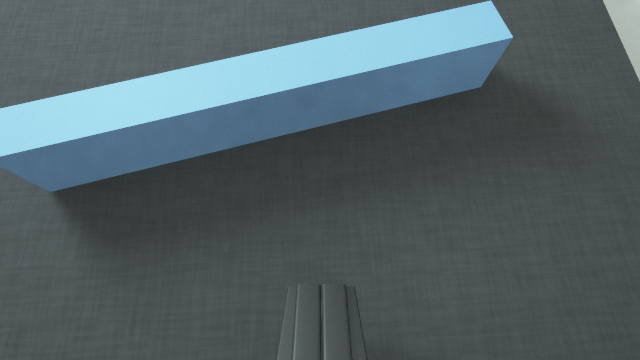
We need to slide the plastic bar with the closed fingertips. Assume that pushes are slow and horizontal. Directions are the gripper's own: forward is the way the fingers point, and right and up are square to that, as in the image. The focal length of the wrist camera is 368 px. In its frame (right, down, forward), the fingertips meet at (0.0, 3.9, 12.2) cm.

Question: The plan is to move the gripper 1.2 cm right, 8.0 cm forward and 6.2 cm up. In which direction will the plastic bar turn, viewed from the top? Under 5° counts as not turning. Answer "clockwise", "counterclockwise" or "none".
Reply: counterclockwise

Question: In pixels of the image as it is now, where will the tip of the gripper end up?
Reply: (347, 53)

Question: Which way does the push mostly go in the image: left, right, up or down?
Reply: up

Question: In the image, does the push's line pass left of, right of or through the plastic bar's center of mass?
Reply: Right of it
